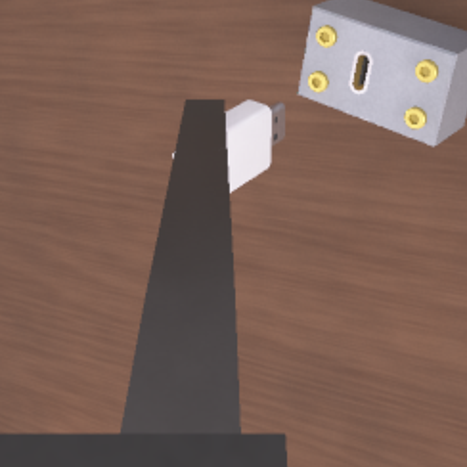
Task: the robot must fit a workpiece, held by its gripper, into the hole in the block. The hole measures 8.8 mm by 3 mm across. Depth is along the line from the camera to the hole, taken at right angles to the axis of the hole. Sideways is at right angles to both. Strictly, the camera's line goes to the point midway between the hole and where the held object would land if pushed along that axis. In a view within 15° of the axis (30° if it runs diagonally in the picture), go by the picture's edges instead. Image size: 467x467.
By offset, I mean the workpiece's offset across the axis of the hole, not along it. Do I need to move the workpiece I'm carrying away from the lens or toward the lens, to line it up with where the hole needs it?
I need to move it away from the lens.
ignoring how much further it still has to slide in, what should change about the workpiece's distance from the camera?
make it farther
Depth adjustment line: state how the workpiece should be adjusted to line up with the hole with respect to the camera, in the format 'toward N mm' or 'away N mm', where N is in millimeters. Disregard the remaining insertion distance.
away 3 mm
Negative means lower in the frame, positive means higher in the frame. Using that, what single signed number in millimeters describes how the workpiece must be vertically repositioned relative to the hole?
+1 mm
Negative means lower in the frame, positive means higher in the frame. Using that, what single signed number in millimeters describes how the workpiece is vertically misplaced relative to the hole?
-1 mm
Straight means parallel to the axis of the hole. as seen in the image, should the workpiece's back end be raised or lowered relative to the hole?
it should be raised.
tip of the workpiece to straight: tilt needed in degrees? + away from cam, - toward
+5.9°
